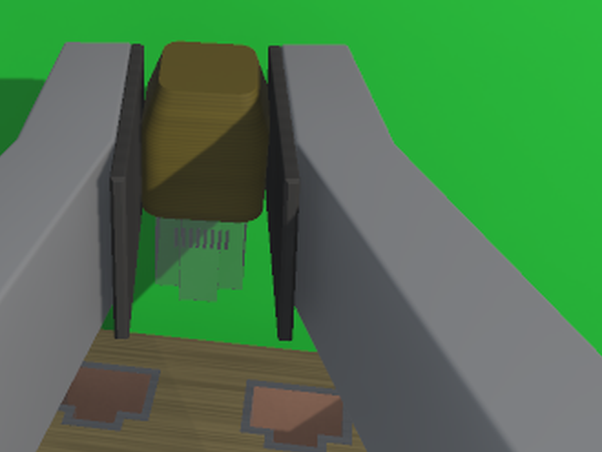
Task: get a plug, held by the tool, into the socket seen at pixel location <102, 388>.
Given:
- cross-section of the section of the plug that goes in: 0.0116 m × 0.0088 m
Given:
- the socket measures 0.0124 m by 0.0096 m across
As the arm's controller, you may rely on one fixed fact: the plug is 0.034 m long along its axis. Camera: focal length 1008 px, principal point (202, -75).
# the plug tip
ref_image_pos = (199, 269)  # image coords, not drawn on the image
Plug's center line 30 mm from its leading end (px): (207, 91)
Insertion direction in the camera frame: [-0.01, 0.95, 0.30]
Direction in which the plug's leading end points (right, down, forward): [-0.03, 0.88, 0.48]
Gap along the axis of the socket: 18.7 mm
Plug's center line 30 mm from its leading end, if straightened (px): (202, 67)
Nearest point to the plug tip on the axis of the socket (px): (100, 274)
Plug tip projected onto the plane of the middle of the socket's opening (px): (198, 382)
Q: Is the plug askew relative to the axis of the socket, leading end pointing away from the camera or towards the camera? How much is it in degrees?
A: Away, 11°
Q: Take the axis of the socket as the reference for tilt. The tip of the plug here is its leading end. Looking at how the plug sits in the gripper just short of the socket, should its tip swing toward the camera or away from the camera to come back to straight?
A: Its tip should swing 11° toward the camera.
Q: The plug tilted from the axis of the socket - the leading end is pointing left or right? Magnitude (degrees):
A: Left, 1°
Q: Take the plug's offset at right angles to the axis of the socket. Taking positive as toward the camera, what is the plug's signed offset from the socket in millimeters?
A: -0.8 mm
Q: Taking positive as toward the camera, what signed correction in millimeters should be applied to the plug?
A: +0.8 mm
